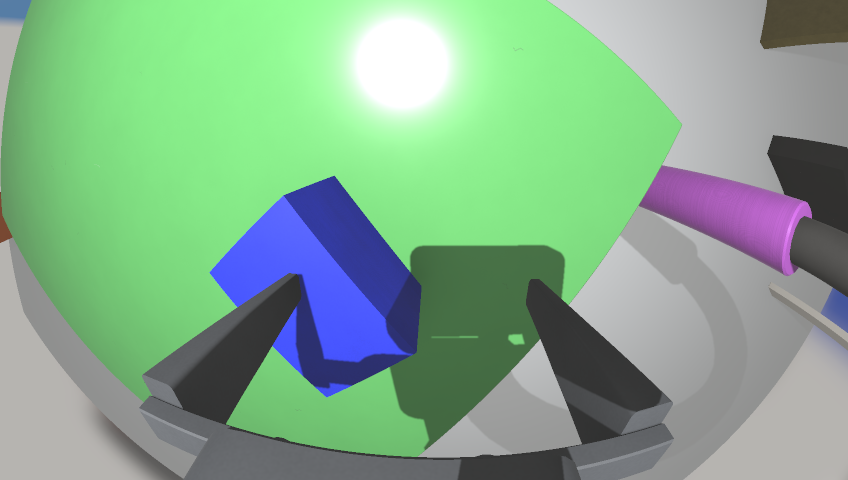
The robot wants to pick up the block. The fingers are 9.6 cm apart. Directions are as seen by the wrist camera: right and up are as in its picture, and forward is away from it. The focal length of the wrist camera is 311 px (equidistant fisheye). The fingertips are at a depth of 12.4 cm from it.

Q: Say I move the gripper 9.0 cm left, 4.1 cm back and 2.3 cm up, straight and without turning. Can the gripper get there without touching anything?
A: Yes.

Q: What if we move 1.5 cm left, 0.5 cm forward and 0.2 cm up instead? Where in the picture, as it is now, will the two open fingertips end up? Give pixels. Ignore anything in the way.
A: [274, 278] and [489, 285]

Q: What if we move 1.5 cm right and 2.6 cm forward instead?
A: [348, 279] and [538, 282]

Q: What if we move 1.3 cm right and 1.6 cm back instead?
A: [316, 293] and [573, 296]

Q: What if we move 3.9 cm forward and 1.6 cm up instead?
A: [326, 247] and [504, 250]
